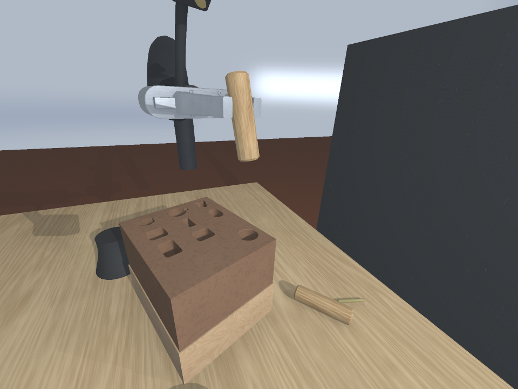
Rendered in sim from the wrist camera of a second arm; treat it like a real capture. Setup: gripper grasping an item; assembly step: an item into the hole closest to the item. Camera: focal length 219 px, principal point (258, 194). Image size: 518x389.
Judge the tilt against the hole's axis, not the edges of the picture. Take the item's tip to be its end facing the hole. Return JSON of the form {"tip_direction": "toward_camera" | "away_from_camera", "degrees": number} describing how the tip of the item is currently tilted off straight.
{"tip_direction": "toward_camera", "degrees": 6.7}
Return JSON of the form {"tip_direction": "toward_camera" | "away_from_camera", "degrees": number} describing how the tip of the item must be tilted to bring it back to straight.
{"tip_direction": "away_from_camera", "degrees": 6.7}
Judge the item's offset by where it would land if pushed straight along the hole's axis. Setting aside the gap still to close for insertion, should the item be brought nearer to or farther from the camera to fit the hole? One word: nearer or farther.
farther
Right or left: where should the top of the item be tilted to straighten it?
right
